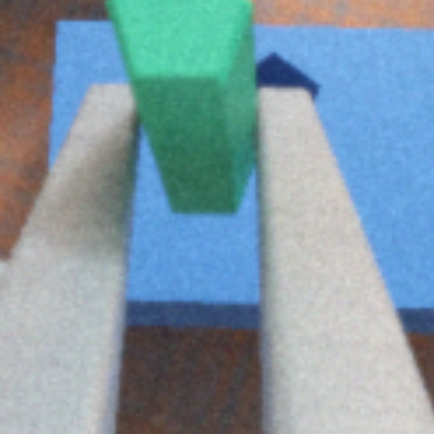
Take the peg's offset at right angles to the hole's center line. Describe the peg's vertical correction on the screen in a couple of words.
Move it up

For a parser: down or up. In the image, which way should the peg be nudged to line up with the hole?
up

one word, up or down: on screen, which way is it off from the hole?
down

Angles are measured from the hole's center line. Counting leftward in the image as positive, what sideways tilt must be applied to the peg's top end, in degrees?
-3°

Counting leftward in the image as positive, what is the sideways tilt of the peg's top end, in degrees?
3°

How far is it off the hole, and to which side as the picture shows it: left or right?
13 mm to the left

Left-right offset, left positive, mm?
13 mm
